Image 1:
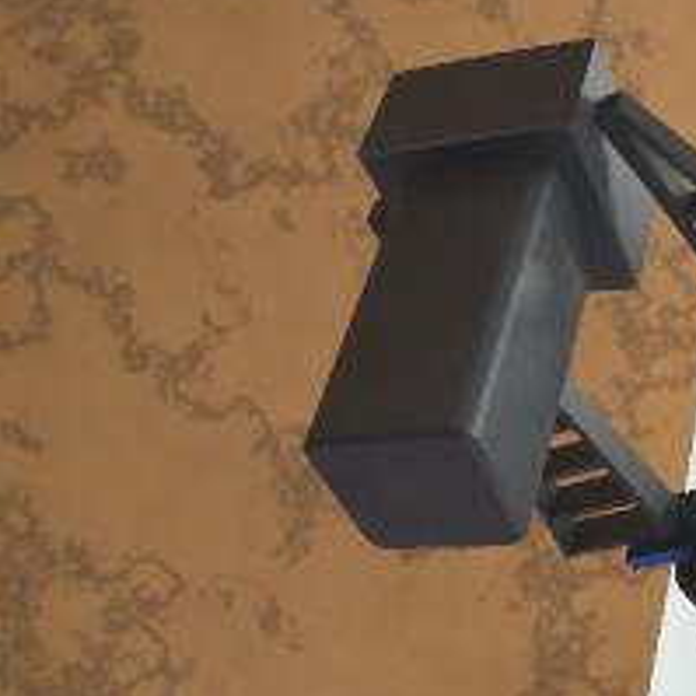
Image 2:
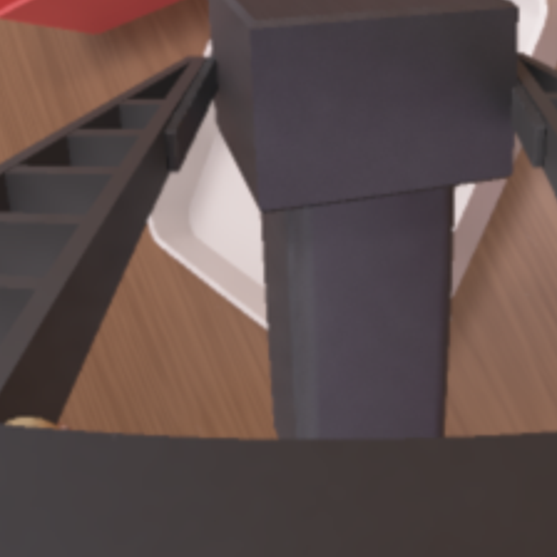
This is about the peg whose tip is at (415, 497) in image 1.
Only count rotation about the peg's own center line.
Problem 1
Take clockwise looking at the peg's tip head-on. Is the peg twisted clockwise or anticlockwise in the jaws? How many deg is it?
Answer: 17 degrees clockwise
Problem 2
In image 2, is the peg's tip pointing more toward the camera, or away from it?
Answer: away
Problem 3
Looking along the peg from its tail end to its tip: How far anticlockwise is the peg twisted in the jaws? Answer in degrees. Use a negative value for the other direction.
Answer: 17
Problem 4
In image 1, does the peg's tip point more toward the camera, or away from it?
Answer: toward
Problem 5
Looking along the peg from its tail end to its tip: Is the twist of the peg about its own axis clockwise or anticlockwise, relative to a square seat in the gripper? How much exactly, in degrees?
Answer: 17 degrees anticlockwise
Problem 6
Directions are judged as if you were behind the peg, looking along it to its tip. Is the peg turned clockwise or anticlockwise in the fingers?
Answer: anticlockwise
